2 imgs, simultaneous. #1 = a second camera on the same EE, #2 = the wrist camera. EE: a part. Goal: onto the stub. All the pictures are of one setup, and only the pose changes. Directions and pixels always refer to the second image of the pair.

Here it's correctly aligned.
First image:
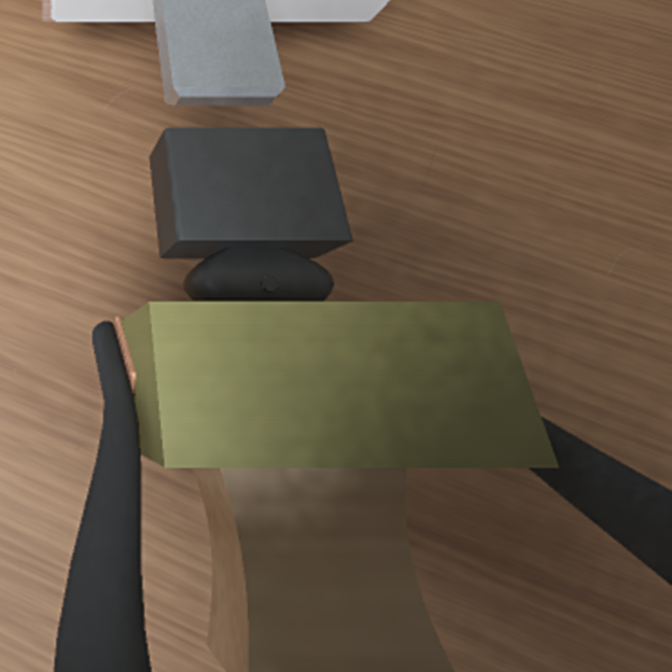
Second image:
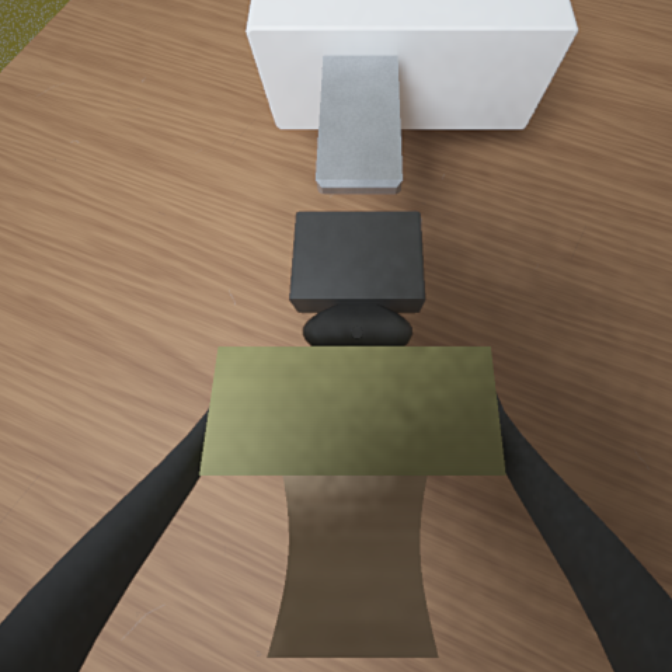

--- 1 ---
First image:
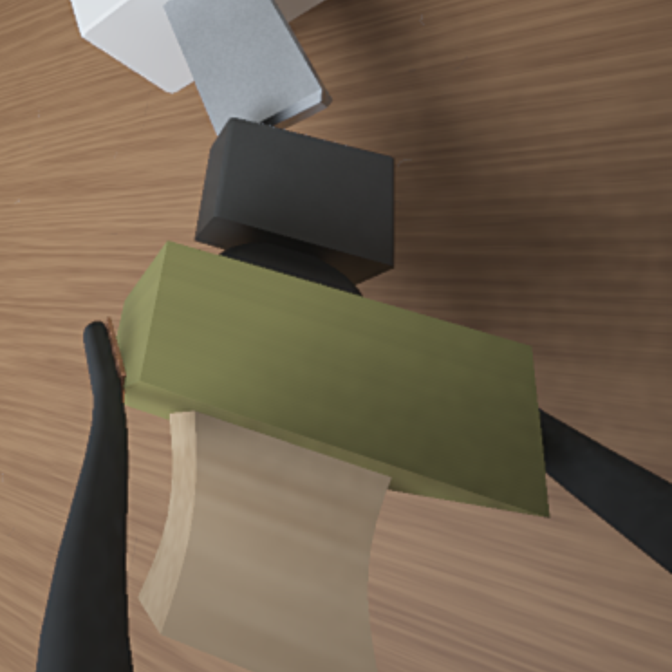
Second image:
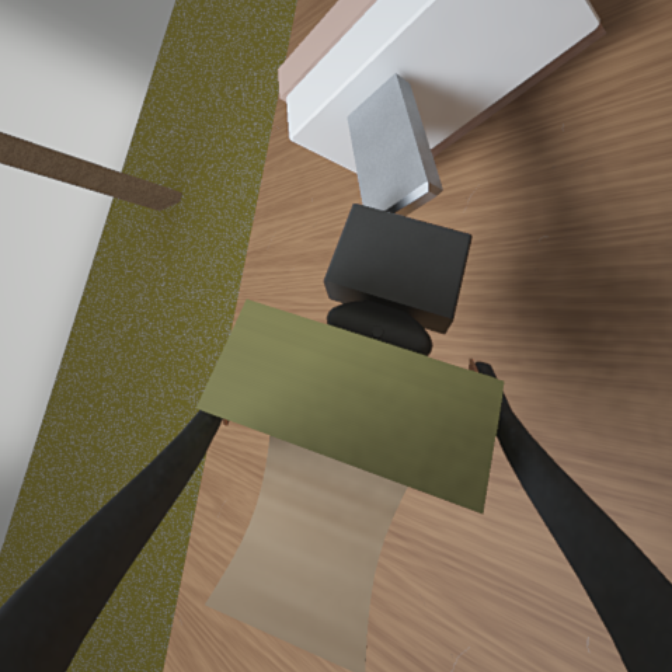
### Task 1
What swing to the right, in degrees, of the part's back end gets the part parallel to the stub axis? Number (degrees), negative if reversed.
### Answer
27
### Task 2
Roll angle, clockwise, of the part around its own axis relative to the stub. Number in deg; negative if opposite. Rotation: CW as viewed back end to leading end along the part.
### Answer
45
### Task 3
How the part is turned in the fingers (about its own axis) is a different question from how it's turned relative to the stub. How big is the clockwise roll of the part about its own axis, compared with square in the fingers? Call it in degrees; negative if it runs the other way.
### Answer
-1
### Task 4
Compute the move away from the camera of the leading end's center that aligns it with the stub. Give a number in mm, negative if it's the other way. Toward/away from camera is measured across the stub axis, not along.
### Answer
2.4
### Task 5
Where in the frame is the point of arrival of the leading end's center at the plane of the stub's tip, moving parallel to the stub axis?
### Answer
[404, 207]

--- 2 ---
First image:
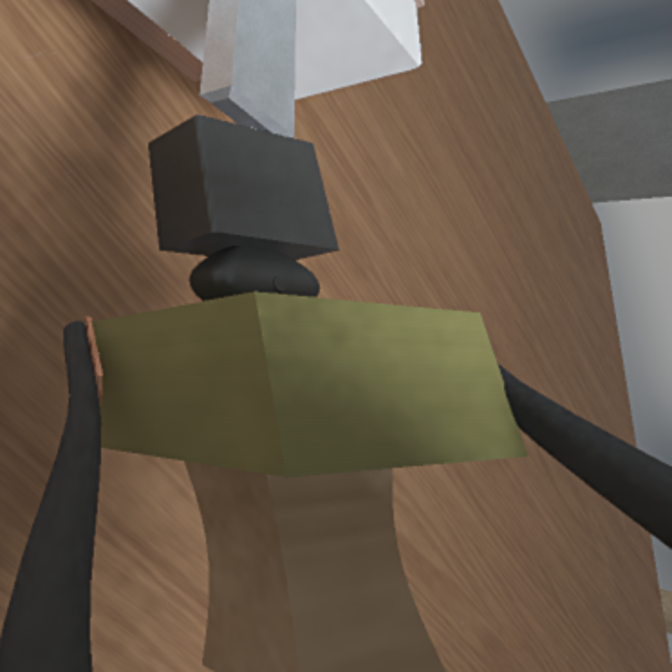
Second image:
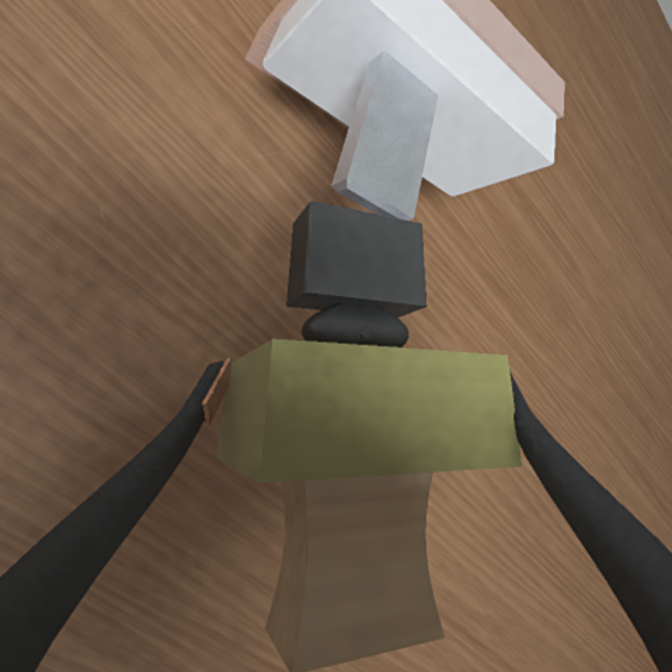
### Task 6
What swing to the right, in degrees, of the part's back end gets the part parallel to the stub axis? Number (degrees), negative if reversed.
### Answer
-13
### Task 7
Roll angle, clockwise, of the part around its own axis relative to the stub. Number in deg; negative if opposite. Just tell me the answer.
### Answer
-13
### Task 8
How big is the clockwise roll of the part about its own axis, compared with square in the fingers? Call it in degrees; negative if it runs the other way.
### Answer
25
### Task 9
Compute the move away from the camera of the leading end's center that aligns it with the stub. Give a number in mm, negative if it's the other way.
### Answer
-1.6
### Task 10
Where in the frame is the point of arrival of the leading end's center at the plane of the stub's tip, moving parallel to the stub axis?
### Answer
[362, 207]

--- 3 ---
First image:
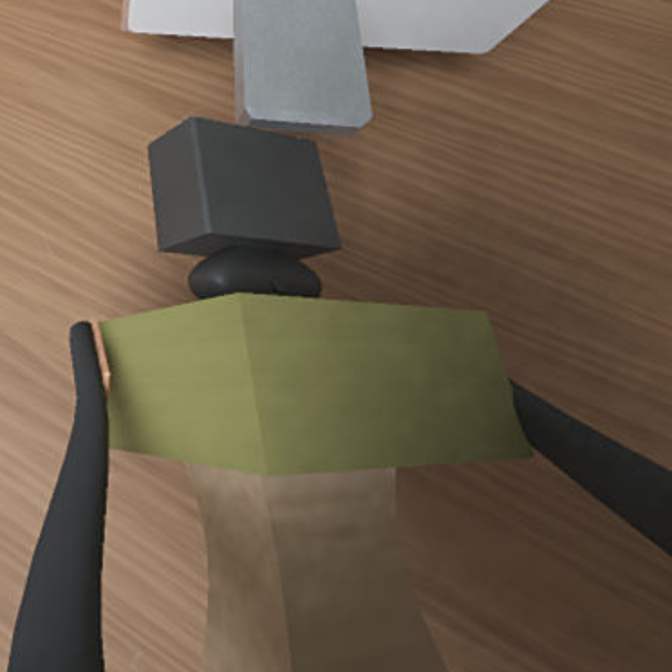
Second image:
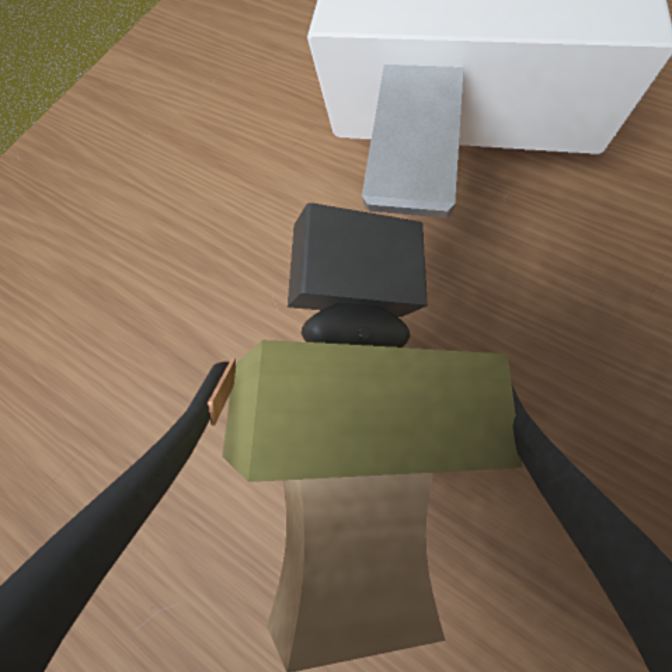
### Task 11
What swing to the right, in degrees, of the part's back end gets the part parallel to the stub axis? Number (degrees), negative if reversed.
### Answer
-8
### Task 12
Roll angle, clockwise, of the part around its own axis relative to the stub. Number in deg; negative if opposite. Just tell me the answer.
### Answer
27
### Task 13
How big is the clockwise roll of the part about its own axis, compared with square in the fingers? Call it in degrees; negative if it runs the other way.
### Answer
22
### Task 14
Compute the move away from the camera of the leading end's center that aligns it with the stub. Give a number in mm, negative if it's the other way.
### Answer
-5.4
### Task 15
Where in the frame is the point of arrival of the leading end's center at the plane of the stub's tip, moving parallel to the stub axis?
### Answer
[359, 213]
